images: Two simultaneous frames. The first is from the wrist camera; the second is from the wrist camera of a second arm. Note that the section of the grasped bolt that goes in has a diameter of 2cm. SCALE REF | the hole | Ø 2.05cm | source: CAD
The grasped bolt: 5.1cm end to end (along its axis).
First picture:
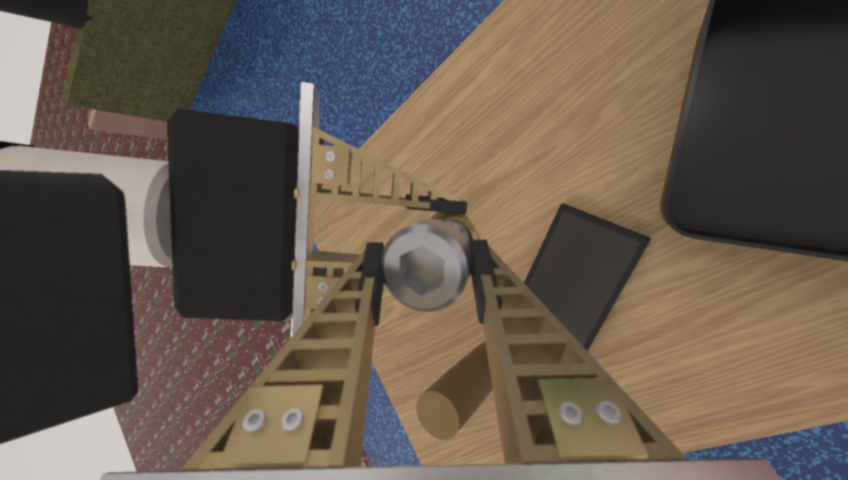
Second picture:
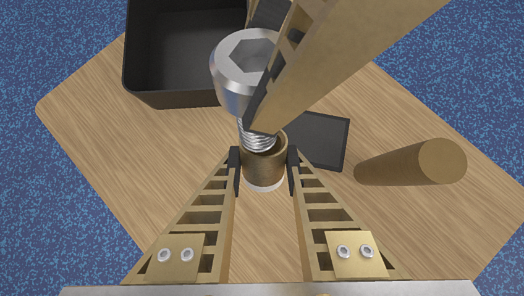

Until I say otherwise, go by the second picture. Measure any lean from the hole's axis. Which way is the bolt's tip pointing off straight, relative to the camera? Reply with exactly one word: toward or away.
away
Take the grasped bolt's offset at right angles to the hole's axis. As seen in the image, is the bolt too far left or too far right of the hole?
Too far left
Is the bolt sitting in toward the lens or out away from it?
in
